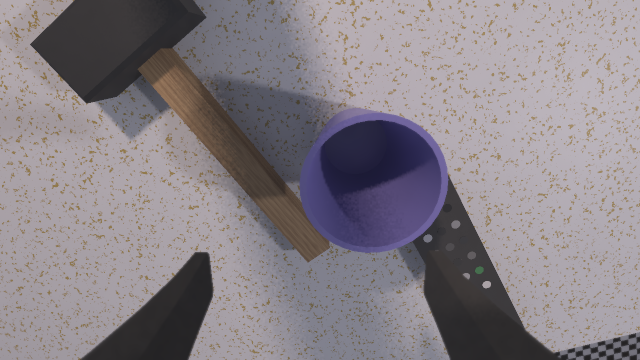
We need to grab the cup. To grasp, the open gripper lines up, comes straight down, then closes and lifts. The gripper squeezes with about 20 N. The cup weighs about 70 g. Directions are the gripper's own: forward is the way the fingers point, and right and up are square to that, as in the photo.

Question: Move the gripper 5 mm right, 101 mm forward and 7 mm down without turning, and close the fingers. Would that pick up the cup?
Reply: Yes

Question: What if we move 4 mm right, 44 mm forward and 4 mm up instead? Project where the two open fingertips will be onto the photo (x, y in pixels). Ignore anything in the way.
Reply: [248, 208] and [408, 207]
